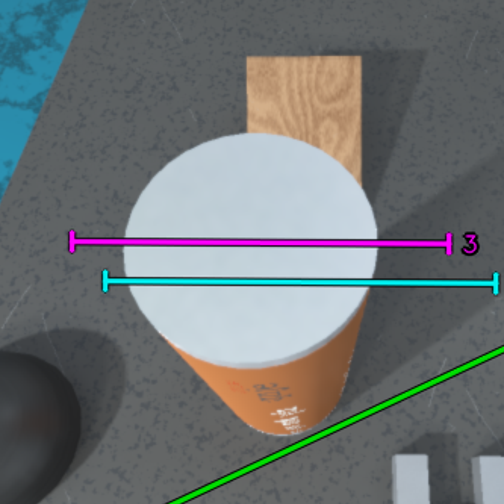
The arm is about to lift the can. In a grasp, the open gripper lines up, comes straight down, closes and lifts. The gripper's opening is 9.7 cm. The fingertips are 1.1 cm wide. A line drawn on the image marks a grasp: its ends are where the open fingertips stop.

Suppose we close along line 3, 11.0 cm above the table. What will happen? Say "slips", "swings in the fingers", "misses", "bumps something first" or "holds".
holds
